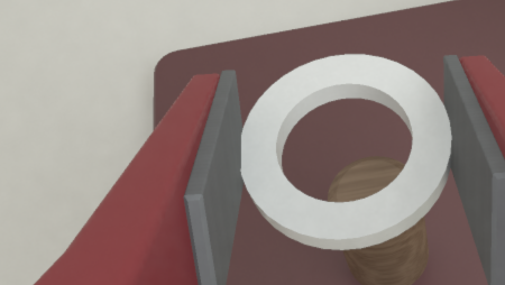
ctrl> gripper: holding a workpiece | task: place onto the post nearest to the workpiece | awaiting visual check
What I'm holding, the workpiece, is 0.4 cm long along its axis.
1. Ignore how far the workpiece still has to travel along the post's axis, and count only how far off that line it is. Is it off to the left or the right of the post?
left

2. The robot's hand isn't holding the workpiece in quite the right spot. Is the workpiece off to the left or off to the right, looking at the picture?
It's off to the left.

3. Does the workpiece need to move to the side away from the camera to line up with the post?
Yes
